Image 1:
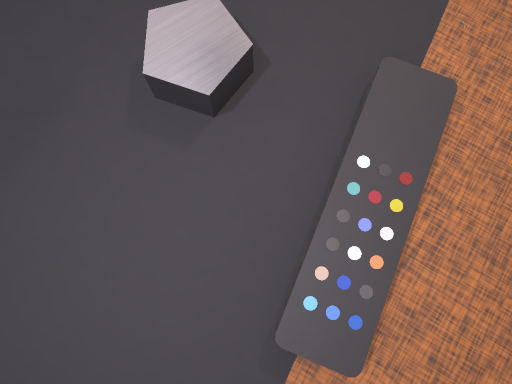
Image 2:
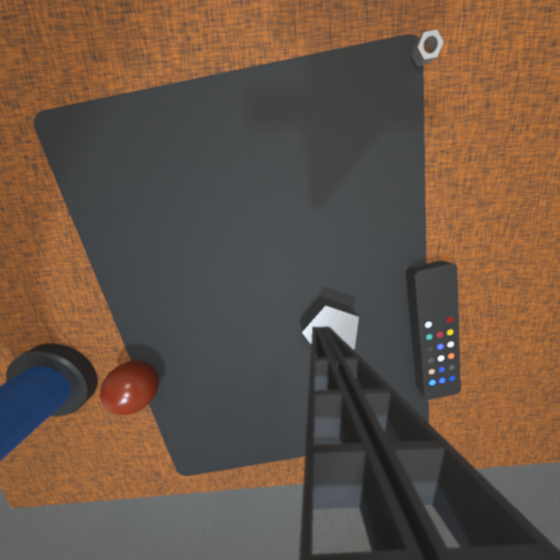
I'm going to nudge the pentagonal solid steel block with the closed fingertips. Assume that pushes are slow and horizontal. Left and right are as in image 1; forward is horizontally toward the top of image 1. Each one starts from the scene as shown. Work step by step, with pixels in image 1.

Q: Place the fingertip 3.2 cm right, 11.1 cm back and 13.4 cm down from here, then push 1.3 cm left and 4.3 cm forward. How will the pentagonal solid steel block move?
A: Center of mass: (197, 57)
Path: (260, 118) to (238, 48)
Looking along the push, its line passes 2.4 cm right of the center of mass.
Pushing on the right turns it counterclockwise.
Answer: It slides, and turns counterclockwise by about 25° (seen from above).

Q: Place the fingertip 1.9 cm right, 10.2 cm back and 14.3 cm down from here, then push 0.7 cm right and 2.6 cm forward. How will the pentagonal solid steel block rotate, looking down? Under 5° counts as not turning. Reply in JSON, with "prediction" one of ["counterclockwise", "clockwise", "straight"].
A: Center of mass: (197, 57)
Path: (238, 110) to (250, 70)
Looking along the push, its line passes 3.0 cm right of the center of mass.
Pushing on the right turns it counterclockwise.
Answer: {"prediction": "counterclockwise"}

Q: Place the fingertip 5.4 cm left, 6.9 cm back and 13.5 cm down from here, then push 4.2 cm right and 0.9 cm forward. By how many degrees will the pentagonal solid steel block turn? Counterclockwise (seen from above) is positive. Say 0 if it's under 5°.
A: Center of mass: (197, 57)
Path: (113, 50) to (186, 36)
Looking along the push, its line passes 1.5 cm left of the center of mass.
Pushing on the left turns it clockwise.
Answer: -33

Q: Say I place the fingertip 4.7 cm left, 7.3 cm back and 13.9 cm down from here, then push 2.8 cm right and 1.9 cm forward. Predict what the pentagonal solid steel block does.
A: Center of mass: (197, 57)
Path: (127, 61) to (176, 32)
Looking along the push, its line passes 2.4 cm left of the center of mass.
Pushing on the left turns it clockwise.
Answer: It slides, and turns clockwise by about 35° (seen from above).
